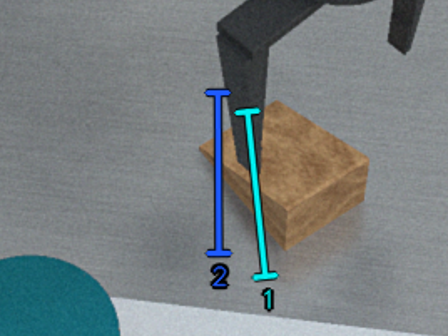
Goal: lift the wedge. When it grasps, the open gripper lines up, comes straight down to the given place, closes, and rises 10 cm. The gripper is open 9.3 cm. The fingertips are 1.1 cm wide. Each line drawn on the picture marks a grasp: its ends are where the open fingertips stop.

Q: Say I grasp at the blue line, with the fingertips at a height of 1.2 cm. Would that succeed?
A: No.
